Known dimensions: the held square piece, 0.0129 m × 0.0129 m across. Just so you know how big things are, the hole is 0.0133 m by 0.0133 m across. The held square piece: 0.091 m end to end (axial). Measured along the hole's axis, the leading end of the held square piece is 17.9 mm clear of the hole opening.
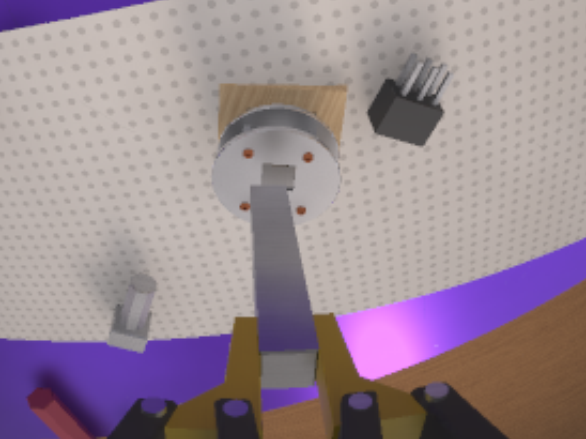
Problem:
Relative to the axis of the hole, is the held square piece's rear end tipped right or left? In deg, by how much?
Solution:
6° right
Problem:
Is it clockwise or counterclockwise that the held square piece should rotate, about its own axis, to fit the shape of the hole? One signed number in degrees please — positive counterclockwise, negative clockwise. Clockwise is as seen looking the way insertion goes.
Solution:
-3
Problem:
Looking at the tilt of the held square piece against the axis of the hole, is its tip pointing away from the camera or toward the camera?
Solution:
away
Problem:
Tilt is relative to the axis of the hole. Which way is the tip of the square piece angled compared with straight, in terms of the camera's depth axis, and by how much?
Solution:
Away from the camera, 14°
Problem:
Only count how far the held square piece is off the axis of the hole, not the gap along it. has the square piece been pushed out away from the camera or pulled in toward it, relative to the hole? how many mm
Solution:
pulled in toward the camera, 3 mm
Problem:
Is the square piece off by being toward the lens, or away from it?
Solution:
Toward the lens, 3 mm.
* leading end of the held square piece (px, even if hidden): (267, 199)
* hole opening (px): (277, 177)
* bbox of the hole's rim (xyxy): [260, 163, 296, 191]
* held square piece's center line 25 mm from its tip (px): (271, 233)
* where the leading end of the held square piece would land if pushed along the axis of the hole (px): (270, 171)
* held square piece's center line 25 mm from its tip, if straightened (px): (262, 247)
